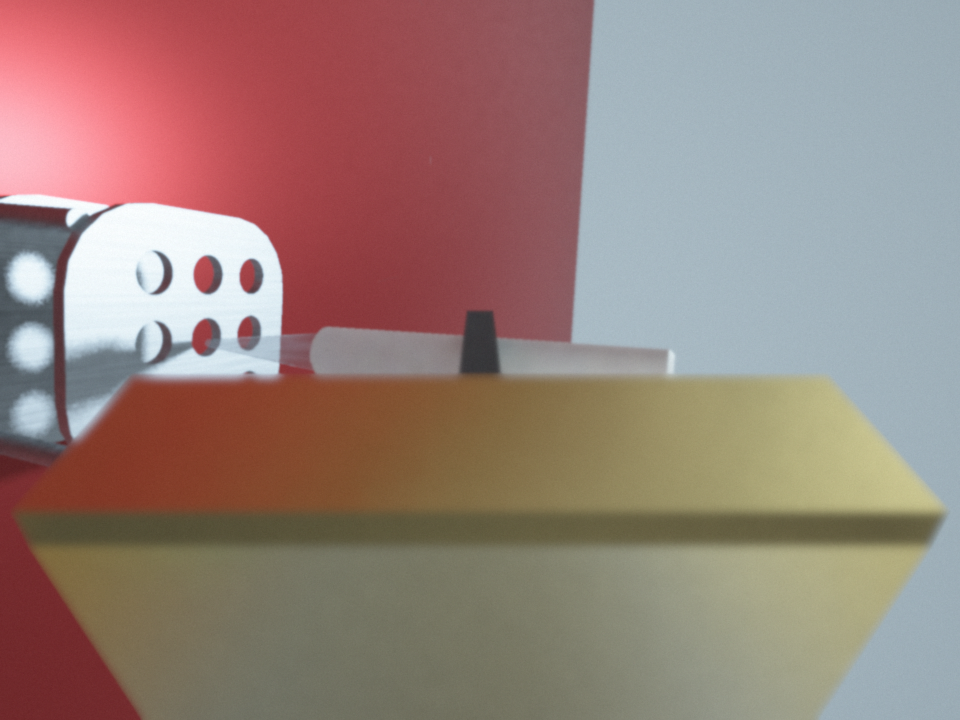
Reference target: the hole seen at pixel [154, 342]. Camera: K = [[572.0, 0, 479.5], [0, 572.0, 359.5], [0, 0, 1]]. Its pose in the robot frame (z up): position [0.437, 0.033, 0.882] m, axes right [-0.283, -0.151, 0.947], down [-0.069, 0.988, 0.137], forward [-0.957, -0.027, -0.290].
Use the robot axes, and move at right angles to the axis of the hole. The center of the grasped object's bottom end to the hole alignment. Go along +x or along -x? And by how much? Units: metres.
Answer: +x, 0.0131 m
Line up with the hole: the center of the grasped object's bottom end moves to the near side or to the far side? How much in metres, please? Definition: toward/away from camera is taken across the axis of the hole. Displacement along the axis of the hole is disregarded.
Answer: Near side, 0.0131 m
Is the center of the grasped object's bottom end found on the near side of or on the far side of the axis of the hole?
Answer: Far side
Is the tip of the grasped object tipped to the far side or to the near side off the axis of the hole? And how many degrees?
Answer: Far side, 2 degrees
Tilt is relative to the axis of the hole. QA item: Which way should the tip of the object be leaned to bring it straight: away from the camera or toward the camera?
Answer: The tip should be leaned 2° toward the camera.
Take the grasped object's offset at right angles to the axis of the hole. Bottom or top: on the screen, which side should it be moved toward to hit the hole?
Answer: bottom
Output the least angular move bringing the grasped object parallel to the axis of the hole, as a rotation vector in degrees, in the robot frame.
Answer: [-3, -2, 0]
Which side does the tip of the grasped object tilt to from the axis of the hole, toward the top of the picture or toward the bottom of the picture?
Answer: Down
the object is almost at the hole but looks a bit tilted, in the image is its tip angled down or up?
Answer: its tip is angled down.
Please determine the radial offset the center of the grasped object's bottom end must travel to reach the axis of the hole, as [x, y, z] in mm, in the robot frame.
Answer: [13.1, 1.6, 0.0]
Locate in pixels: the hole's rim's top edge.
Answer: (158, 320)
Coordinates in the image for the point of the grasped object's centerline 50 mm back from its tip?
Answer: (386, 357)
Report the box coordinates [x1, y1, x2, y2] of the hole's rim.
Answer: [135, 320, 172, 364]
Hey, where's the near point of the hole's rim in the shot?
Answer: (135, 339)
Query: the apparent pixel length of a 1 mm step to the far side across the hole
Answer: 3.6
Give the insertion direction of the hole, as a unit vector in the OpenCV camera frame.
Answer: [-0.95, -0.14, 0.29]
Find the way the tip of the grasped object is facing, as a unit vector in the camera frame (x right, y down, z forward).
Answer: [-0.94, -0.07, 0.32]
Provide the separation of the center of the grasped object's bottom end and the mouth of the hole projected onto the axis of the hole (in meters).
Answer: 0.0029 m
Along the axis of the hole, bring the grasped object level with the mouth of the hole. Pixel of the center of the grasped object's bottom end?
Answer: (198, 341)
